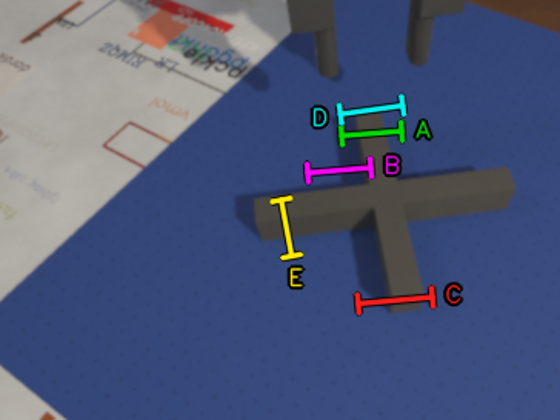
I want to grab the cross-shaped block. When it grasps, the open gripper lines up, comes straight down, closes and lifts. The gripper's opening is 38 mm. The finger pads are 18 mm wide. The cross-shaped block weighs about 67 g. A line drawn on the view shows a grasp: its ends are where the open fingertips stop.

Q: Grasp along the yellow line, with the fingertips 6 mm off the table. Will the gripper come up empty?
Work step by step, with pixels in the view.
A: Open fingertips: (281, 199) and (291, 256)
Way in: clear.
The fingers overlap it by 14 mm from their tips.
Width at the pads: 14 mm
Once gripped, the pads press on it head-on.
Weight: about 67 g
Center of mass: (385, 204), 57 mm horizontally from the middle of where it's gripped
The pads can hold that.
Answer: No.
